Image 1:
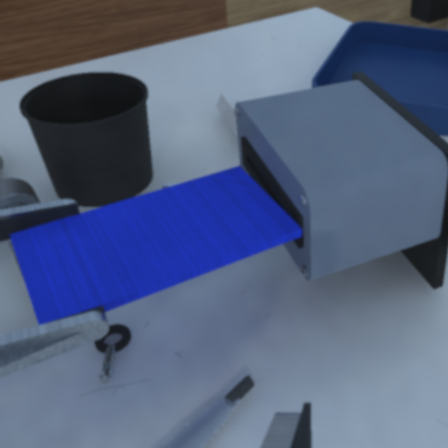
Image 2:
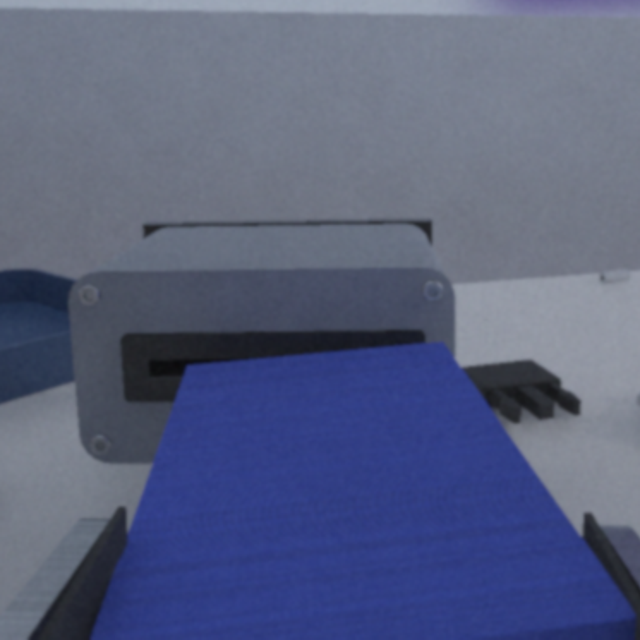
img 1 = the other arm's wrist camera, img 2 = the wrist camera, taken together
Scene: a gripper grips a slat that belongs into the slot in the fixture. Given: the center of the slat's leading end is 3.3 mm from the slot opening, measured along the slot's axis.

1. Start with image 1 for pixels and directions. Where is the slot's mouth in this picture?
(267, 188)
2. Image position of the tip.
(268, 198)
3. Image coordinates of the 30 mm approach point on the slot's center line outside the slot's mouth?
(201, 205)
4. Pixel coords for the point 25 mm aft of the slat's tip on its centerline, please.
(213, 216)
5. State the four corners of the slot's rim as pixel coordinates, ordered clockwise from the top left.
(245, 153), (293, 221), (293, 229), (246, 160)
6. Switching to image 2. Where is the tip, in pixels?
(317, 361)
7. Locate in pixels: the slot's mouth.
(273, 367)
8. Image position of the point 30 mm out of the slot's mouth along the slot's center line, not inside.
(256, 421)
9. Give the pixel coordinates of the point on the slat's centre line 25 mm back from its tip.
(324, 403)
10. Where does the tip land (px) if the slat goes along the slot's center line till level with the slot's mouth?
(318, 356)
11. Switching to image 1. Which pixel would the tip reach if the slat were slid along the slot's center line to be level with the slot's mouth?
(276, 196)
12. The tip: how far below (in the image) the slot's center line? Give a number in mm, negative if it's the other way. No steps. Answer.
4.2
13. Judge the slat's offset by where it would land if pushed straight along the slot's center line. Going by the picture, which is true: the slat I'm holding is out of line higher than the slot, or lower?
lower
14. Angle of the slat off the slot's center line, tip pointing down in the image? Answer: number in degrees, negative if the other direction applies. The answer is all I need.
-4
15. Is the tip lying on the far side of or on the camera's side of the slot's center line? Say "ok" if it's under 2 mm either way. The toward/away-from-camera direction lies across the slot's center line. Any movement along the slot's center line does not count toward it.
Camera's side
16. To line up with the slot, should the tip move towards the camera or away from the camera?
Away
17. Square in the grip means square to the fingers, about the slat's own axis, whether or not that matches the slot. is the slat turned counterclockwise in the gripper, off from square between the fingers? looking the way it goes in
yes
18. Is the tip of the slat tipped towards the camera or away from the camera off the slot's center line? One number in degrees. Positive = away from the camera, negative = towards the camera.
5
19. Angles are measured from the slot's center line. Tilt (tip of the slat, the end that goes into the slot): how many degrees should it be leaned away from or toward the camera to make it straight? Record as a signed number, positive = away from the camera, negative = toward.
-5°
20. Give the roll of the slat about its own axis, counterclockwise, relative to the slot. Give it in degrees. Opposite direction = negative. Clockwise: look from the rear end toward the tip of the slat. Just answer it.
3
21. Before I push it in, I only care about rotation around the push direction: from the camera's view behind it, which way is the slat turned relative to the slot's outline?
Counterclockwise
